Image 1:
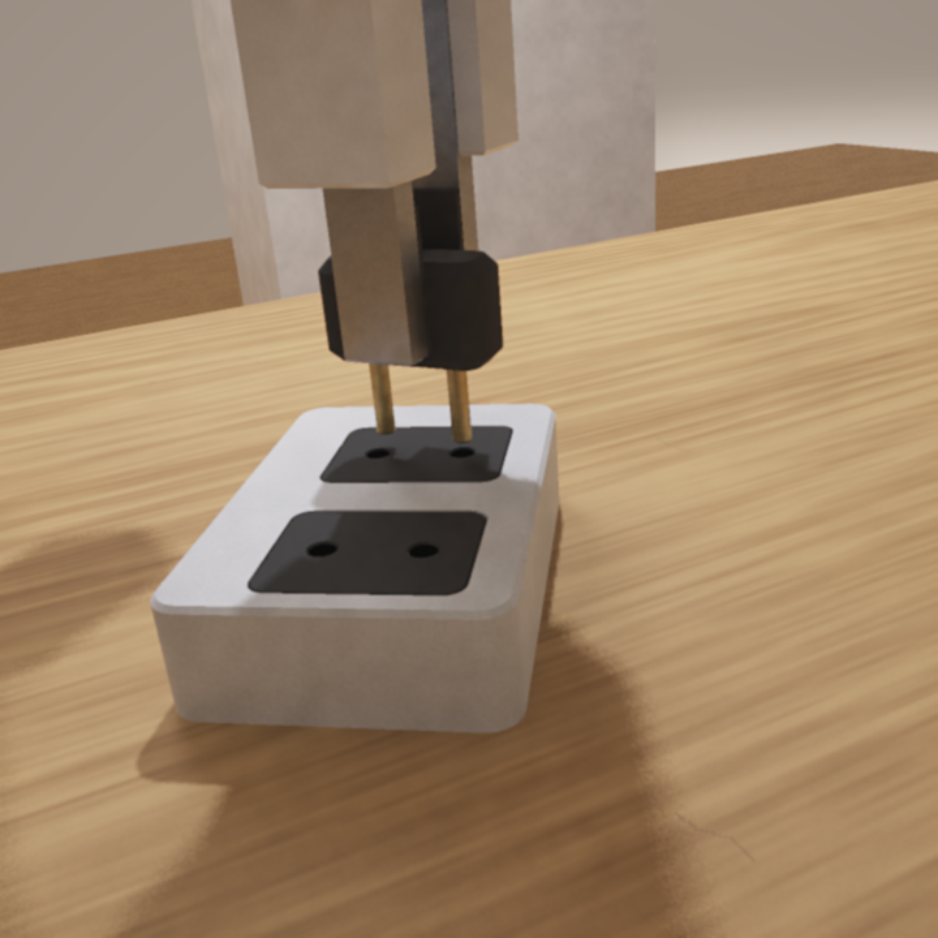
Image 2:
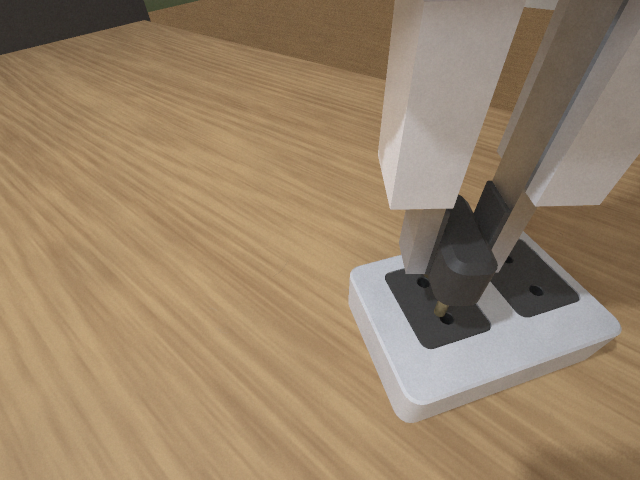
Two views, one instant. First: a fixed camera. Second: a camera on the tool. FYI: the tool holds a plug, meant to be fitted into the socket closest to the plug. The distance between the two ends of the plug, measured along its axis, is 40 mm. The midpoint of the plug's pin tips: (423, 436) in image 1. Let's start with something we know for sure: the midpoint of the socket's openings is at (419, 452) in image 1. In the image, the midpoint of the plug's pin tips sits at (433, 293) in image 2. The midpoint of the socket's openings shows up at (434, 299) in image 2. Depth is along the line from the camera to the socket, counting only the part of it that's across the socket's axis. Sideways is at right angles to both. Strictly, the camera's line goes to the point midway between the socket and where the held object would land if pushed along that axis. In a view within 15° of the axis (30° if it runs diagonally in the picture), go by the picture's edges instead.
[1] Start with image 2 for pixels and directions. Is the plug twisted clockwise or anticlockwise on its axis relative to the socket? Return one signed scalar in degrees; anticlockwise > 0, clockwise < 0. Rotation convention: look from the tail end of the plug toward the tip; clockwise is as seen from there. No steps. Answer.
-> -17
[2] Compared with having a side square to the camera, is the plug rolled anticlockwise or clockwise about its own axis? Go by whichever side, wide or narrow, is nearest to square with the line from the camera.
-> anticlockwise
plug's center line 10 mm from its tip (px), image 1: (419, 393)
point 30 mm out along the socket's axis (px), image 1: (406, 321)
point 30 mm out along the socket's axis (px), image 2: (453, 253)
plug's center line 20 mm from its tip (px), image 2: (445, 263)
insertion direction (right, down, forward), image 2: [0.03, 0.69, 0.72]
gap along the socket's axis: 3.6 mm
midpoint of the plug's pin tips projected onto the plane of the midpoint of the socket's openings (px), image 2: (431, 297)
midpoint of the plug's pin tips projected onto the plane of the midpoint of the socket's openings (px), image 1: (425, 451)
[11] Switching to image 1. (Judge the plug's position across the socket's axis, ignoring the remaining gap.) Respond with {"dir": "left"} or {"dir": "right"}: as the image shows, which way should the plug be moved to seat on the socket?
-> {"dir": "left"}
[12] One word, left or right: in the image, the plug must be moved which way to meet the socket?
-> left
